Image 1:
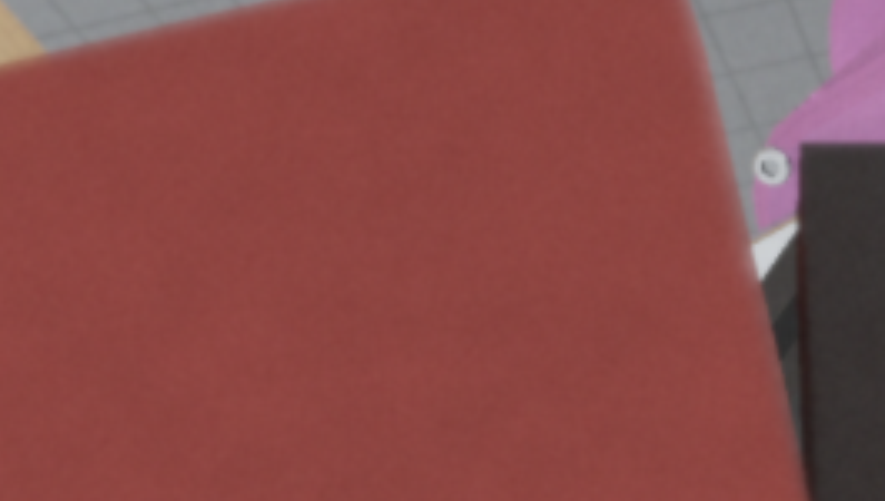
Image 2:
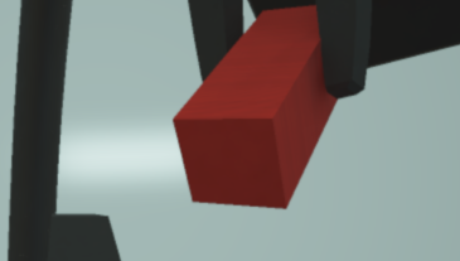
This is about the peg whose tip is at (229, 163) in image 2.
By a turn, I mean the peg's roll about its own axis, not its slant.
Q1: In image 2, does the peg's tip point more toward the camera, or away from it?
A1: toward
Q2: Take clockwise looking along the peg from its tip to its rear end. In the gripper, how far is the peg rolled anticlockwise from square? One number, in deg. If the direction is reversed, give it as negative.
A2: -13.5
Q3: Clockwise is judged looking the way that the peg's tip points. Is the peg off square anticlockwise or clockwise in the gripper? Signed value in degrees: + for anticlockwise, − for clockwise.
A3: 13.5
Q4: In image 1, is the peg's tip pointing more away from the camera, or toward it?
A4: away
